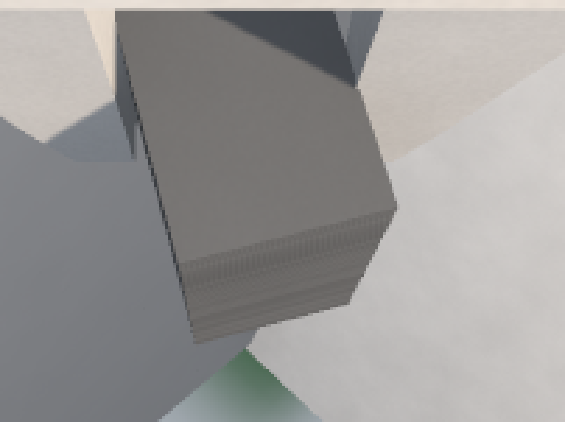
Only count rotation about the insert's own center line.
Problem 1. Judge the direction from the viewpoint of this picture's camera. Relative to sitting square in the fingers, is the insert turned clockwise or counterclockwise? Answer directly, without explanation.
Counterclockwise
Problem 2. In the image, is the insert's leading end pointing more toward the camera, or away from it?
Away
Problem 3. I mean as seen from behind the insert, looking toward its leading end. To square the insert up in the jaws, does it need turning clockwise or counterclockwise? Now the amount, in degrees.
Clockwise, 15 degrees
